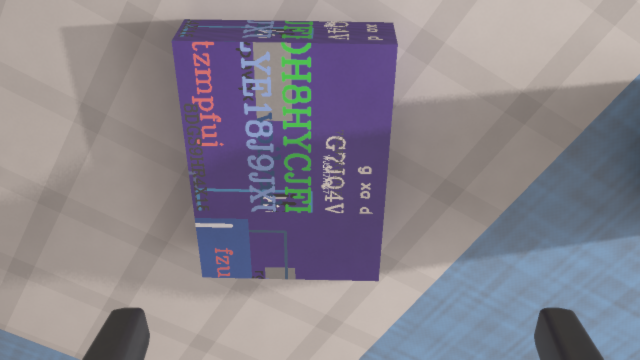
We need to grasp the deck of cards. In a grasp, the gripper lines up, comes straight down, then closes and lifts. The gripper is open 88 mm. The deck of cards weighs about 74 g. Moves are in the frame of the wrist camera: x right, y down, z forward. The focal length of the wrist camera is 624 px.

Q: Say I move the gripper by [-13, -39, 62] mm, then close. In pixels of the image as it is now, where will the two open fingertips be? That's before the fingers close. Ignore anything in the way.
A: [160, 161] and [430, 159]

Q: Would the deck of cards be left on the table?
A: No.
